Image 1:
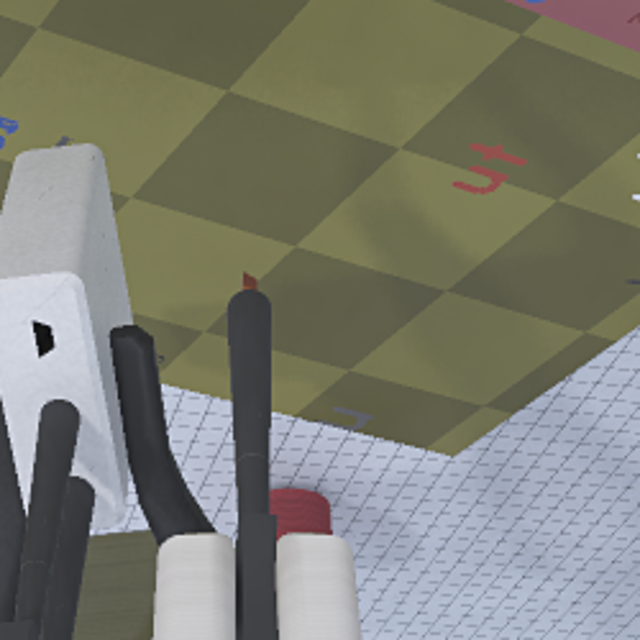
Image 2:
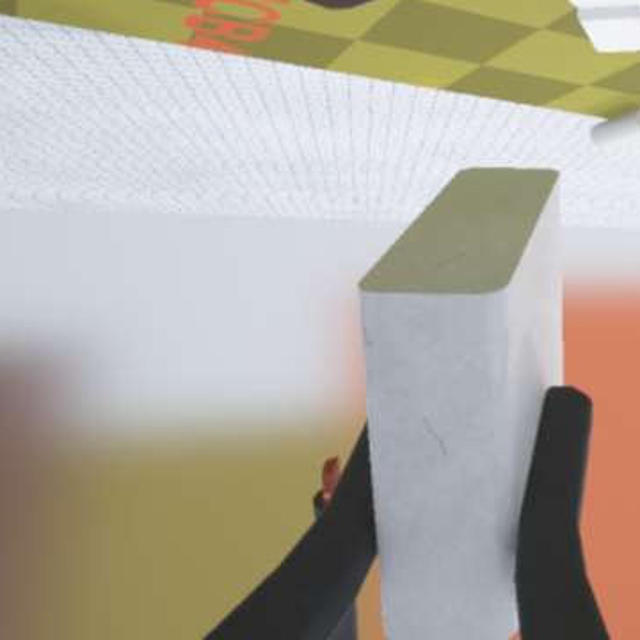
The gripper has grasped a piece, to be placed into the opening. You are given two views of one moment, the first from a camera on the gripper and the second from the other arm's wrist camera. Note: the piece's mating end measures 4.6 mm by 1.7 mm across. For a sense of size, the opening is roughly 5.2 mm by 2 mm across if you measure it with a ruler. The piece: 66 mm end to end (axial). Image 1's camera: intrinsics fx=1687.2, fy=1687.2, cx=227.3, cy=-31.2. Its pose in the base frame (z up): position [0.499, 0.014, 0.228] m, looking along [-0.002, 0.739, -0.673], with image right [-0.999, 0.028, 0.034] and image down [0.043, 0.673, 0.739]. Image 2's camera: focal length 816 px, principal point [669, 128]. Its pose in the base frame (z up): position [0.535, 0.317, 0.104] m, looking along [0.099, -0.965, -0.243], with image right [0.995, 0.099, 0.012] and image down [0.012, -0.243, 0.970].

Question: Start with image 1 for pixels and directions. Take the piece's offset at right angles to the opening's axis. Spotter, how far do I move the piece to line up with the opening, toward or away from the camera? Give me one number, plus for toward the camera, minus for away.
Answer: -14.4 mm

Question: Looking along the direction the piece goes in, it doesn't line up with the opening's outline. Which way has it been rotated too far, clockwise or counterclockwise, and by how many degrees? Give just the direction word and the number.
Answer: clockwise 11.7

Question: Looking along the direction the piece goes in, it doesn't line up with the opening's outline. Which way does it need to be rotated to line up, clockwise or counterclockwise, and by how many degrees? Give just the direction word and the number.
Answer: counterclockwise 11.7

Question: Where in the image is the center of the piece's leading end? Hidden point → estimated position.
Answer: [248, 288]

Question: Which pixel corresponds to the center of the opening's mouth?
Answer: [44, 338]

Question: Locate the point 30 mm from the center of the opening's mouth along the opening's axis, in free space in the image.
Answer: [16, 490]

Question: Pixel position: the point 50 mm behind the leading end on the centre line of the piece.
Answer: [255, 577]

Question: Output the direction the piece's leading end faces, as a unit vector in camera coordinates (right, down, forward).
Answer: [0.00, -0.35, 0.94]

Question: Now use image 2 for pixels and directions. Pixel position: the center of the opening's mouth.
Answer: [502, 455]

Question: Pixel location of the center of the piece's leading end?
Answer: [329, 465]

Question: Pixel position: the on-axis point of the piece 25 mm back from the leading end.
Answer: [342, 611]

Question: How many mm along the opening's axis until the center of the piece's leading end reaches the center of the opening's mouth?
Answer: 8.2 mm

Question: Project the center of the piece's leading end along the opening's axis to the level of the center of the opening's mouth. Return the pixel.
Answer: [325, 414]

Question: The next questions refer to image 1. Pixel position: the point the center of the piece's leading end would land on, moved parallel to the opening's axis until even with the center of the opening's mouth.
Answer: [247, 253]

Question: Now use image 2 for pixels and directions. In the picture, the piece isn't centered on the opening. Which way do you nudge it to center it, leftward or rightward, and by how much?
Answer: Rightward, 22.6 mm

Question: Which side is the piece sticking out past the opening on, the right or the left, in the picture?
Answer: left
